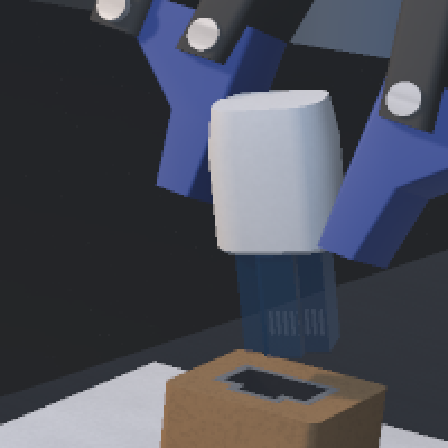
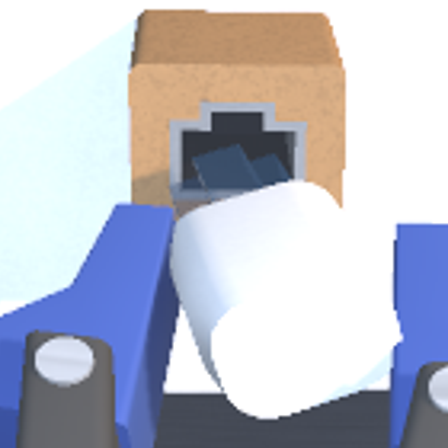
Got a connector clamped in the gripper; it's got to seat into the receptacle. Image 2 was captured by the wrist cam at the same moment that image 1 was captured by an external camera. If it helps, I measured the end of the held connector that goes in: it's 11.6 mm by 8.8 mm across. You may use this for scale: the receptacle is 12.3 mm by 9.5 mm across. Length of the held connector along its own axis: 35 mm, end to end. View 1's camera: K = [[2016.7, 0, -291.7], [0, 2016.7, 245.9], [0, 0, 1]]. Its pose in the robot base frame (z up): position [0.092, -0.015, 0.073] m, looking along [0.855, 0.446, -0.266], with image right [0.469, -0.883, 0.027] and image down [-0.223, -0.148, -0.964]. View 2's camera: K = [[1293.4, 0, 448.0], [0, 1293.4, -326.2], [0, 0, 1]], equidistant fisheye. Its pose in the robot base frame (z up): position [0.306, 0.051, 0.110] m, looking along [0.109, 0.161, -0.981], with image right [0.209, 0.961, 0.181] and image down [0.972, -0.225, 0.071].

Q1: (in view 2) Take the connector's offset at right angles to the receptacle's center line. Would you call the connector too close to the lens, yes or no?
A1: No
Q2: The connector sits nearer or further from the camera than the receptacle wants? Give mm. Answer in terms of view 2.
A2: Further, 1.5 mm.
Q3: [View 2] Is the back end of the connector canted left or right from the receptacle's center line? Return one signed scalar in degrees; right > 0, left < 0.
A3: 9.0
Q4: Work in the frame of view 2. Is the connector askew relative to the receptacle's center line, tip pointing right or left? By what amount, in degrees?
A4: 9.0° left
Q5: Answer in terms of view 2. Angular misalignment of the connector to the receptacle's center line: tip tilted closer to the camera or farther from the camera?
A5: farther
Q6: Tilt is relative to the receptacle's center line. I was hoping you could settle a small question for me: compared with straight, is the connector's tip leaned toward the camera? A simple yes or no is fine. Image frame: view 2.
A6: No
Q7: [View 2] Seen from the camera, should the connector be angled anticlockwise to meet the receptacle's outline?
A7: No
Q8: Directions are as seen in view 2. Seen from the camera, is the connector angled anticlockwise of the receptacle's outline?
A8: Yes
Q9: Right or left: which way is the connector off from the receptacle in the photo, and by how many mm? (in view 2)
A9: Left, 1.1 mm
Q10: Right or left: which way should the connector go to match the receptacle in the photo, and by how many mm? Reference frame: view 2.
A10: Right, 1.1 mm
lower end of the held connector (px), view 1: (292, 345)
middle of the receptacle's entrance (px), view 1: (276, 384)
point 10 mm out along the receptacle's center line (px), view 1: (283, 316)
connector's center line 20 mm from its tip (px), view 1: (279, 207)
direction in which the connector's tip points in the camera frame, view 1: [0.16, 0.96, 0.24]
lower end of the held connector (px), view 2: (229, 196)
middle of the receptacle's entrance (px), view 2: (237, 160)
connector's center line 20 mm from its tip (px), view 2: (268, 272)
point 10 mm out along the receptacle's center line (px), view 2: (240, 203)
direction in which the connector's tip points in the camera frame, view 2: [-0.33, 0.04, 0.94]
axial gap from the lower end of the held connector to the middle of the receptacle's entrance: 5.6 mm
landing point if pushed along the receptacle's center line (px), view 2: (228, 173)
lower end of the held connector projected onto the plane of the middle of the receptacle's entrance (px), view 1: (288, 383)
